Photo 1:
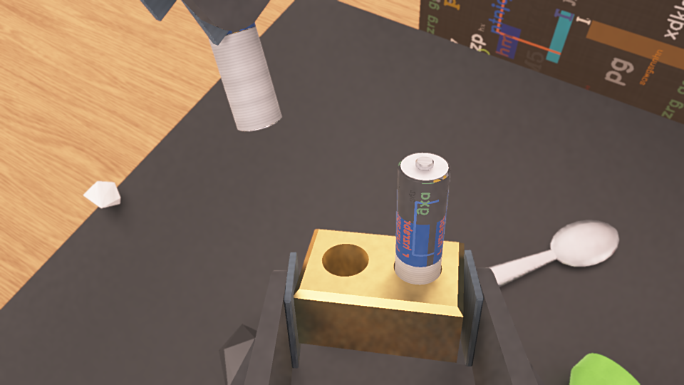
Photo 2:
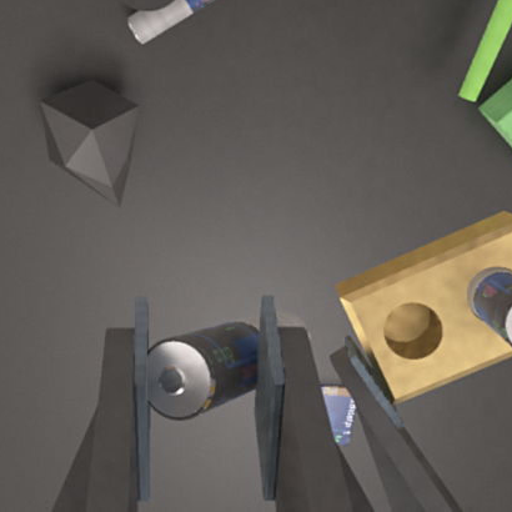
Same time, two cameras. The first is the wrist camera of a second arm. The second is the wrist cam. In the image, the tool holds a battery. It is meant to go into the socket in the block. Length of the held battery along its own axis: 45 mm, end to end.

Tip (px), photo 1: [260, 124]
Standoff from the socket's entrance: 27.1 mm
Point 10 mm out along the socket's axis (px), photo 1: [344, 227]
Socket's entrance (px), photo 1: [345, 259]
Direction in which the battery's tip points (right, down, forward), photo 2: [0.43, 0.04, 0.90]
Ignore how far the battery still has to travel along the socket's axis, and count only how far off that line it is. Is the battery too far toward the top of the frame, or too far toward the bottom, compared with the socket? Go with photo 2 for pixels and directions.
Too far toward the top
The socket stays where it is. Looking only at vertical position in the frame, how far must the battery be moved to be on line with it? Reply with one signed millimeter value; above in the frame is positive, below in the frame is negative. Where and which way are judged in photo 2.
-3.1 mm
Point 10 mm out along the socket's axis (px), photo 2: [420, 342]
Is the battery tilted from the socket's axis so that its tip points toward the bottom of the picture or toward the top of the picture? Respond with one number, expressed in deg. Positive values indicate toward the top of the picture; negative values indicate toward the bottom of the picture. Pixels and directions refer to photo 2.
-5
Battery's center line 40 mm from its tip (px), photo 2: [187, 375]
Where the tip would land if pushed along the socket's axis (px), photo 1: [273, 215]
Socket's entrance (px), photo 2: [413, 331]
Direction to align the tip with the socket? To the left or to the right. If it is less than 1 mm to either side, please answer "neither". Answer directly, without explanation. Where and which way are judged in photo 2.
Right
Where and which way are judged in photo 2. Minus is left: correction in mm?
25.2 mm
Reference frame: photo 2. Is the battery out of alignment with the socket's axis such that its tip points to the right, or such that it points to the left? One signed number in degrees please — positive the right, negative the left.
18
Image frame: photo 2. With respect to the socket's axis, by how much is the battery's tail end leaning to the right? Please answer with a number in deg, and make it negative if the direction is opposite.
-18
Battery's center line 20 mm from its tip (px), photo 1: [233, 36]
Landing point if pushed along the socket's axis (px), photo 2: [280, 311]
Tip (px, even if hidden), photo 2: [281, 341]
